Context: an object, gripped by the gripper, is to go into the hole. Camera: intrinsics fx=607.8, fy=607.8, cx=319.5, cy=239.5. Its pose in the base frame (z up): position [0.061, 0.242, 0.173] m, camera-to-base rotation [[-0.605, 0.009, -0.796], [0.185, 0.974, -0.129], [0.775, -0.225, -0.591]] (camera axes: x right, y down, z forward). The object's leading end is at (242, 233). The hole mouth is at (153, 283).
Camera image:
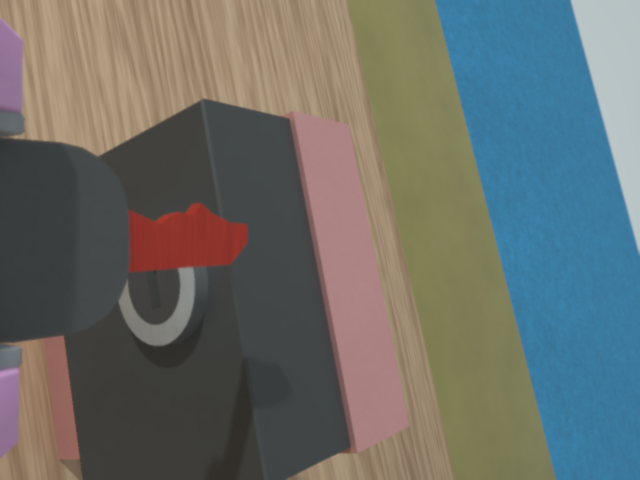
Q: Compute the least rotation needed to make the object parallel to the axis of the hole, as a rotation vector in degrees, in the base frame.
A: [0, -7, 0]
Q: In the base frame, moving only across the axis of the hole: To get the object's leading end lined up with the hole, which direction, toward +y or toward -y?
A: +y
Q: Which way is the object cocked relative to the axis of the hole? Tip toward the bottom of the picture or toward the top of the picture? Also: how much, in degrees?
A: 1° up
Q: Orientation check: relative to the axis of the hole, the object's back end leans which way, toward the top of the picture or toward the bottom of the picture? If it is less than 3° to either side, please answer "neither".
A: neither
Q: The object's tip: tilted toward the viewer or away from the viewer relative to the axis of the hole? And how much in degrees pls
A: 7° toward
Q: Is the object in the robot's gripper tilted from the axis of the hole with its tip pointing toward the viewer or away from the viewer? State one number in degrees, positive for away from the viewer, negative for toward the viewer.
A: -7
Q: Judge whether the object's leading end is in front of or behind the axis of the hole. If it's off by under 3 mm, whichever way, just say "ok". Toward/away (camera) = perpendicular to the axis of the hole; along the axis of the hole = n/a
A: In front
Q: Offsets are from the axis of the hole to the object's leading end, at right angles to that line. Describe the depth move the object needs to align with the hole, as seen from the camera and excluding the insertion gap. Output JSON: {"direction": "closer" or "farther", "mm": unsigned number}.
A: {"direction": "farther", "mm": 26.6}
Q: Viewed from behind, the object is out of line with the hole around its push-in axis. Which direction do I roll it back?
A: Counterclockwise
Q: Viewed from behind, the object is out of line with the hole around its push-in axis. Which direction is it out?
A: Clockwise
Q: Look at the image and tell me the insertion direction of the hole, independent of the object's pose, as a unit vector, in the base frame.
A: [-1.00, 0.00, 0.00]
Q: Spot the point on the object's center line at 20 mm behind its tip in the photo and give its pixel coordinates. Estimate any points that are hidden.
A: (108, 237)
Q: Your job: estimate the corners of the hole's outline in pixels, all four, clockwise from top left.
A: (145, 260), (153, 257), (161, 307), (152, 309)
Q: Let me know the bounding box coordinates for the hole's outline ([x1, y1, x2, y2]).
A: [145, 257, 161, 309]
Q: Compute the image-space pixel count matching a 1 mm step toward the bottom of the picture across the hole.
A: 5.8
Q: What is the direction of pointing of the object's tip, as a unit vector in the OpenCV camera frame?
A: [0.69, -0.03, 0.72]
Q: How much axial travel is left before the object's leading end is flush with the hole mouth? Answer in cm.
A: 0.47 cm
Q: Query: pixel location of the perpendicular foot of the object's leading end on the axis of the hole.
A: (129, 285)
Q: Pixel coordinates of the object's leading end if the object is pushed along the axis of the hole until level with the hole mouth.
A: (265, 233)
